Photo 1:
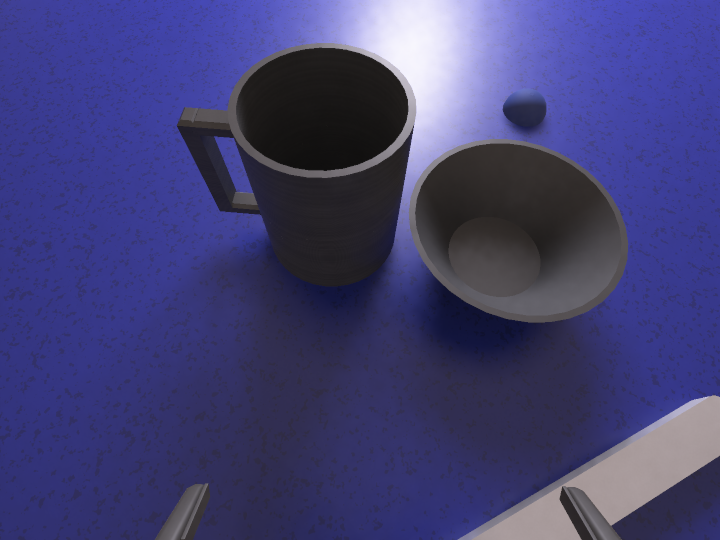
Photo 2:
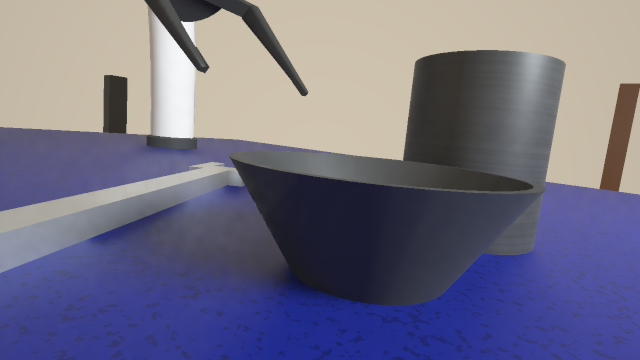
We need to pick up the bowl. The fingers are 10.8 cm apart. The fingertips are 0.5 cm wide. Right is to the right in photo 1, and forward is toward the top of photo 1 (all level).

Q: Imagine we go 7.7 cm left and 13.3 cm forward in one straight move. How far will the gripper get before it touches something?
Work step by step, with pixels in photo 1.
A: Path of the gripper's tip: (385, 491) to (207, 156)
Height above the table: 8.6 cm to 8.6 cm
After 12.8 cm, a finger hits the mug at (356, 193).
Answer: About 12.8 cm
